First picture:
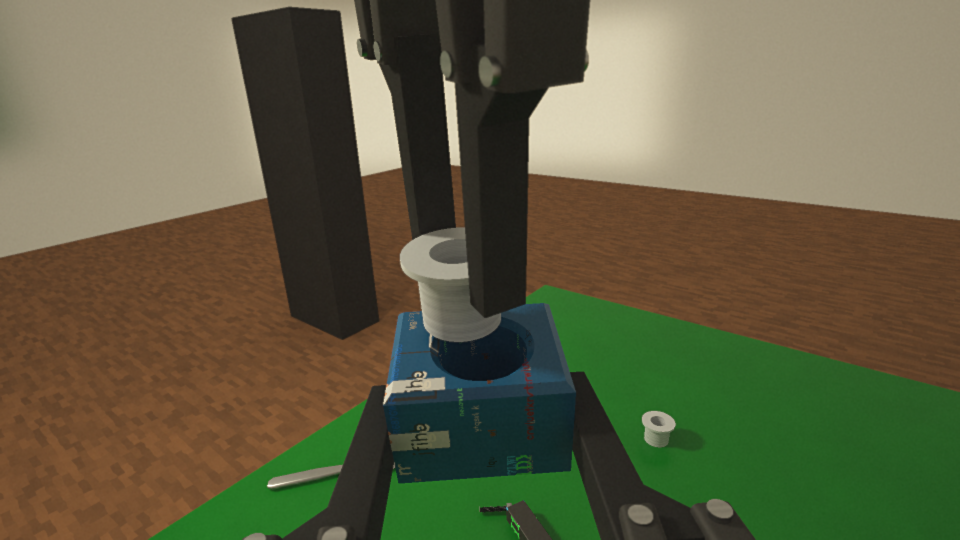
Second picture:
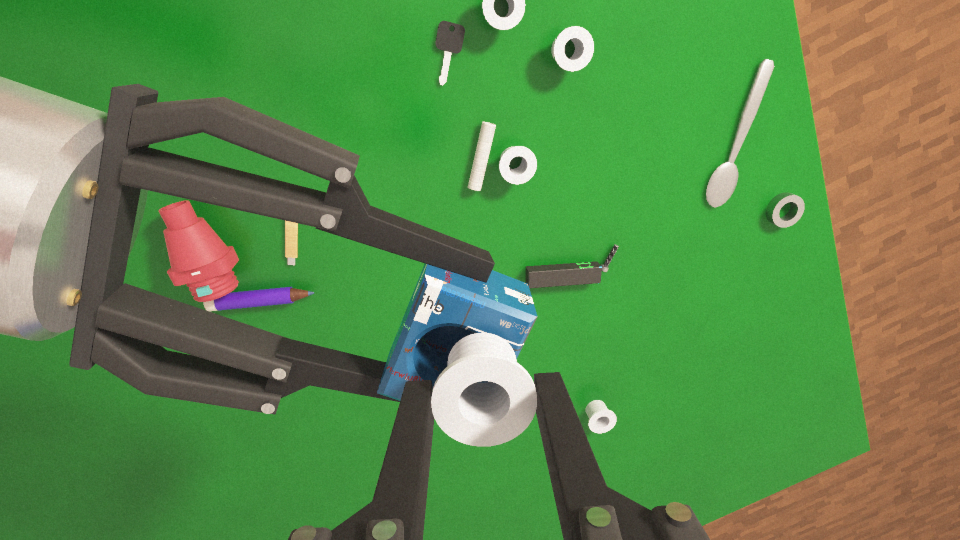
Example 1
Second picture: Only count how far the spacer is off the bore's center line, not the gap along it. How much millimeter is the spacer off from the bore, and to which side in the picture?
10.6 mm to the right
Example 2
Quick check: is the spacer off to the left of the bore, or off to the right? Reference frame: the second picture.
It's off to the right.
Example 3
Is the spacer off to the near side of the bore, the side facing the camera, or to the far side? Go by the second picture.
near
